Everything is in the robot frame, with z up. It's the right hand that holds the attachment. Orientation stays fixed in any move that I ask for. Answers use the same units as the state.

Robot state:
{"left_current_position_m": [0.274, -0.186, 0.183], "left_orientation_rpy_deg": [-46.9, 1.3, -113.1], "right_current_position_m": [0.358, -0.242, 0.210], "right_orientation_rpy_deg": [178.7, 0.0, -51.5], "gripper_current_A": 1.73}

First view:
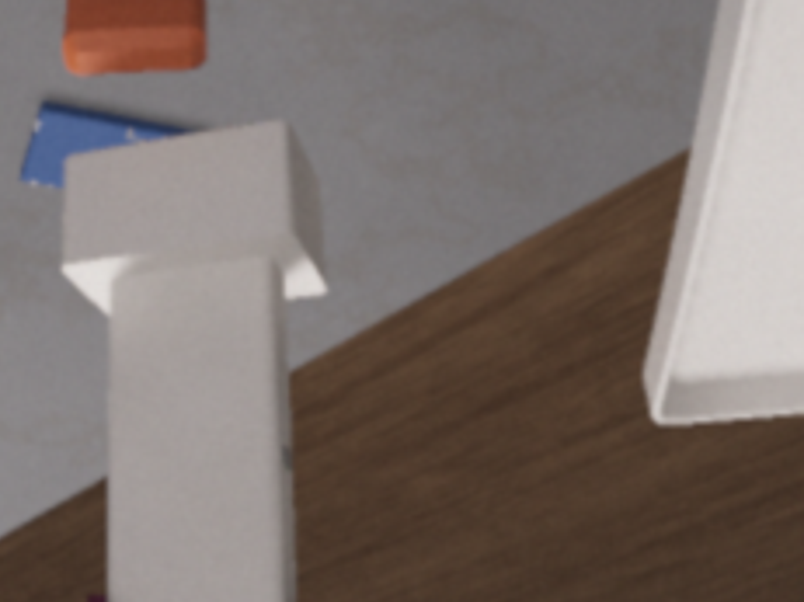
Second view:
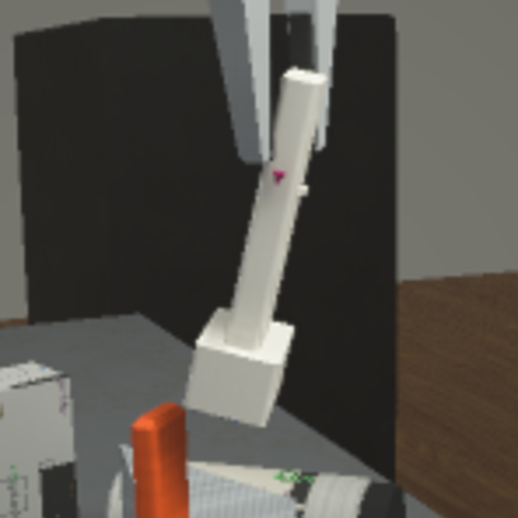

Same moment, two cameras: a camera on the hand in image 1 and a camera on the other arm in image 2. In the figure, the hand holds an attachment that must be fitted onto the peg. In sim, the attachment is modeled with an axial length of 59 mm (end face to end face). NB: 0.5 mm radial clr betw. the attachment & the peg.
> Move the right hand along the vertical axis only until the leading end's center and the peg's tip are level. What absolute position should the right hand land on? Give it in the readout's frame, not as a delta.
[0.358, -0.242, 0.207]

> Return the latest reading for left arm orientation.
[-46.9, 1.3, -113.1]
